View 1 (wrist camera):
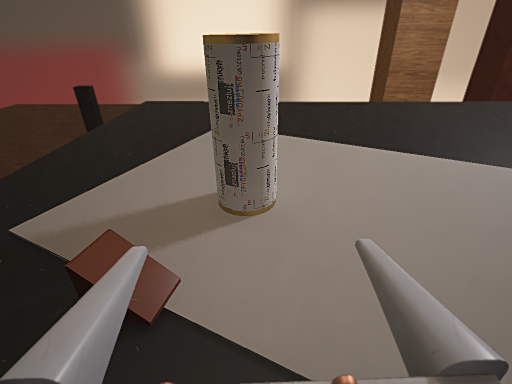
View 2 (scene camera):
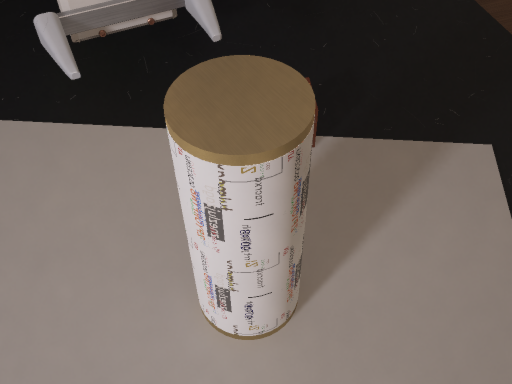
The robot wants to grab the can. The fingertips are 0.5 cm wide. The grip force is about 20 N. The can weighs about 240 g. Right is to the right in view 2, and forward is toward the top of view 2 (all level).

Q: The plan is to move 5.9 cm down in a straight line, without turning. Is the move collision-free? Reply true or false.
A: false
